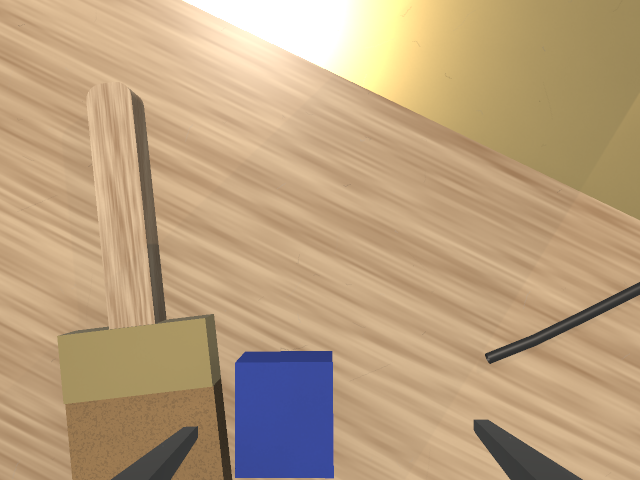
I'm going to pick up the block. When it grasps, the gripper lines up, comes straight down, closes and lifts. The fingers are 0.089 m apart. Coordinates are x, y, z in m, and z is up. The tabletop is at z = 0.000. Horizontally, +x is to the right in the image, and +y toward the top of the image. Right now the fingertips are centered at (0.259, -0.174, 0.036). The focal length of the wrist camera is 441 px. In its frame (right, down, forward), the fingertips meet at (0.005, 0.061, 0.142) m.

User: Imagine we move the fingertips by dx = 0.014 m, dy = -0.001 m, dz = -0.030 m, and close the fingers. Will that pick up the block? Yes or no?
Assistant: No
